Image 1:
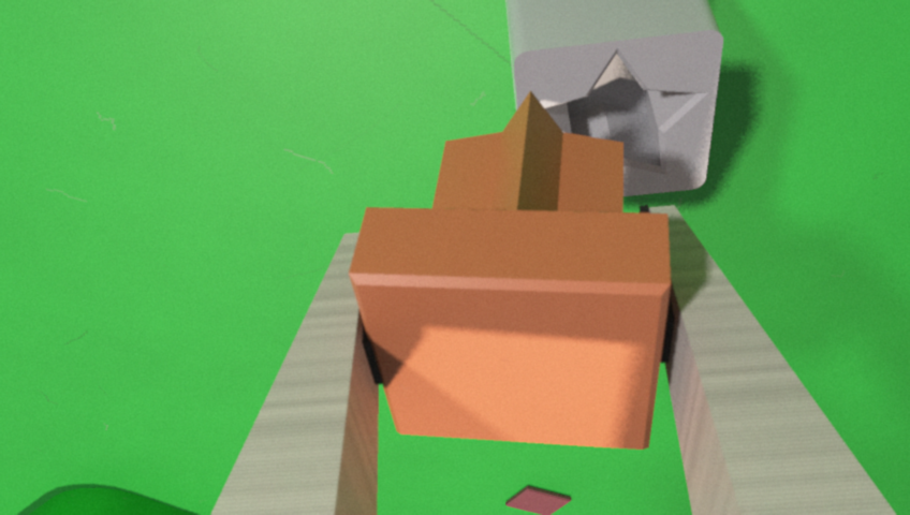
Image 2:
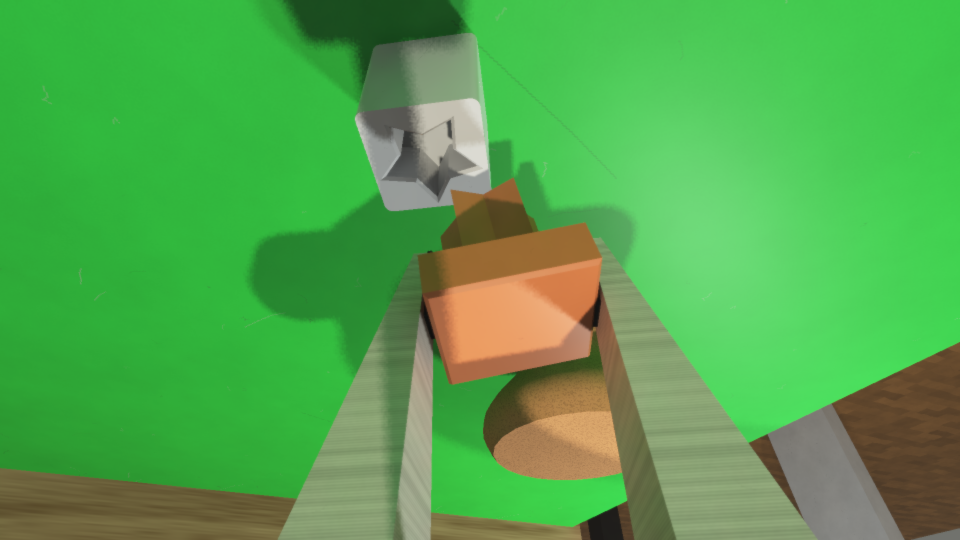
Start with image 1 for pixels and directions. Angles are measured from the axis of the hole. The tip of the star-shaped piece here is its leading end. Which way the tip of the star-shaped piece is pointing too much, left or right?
It points too much to the right.
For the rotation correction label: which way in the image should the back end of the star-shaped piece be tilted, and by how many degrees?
Right, 9°
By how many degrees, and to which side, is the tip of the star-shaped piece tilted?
9° to the right
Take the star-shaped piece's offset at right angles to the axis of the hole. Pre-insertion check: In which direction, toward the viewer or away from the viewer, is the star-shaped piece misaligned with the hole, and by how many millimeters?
Toward the viewer, 11.2 mm
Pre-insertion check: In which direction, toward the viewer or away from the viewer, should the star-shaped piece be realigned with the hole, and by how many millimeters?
Away from the viewer, 11.2 mm
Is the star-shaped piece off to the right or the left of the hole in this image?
The left
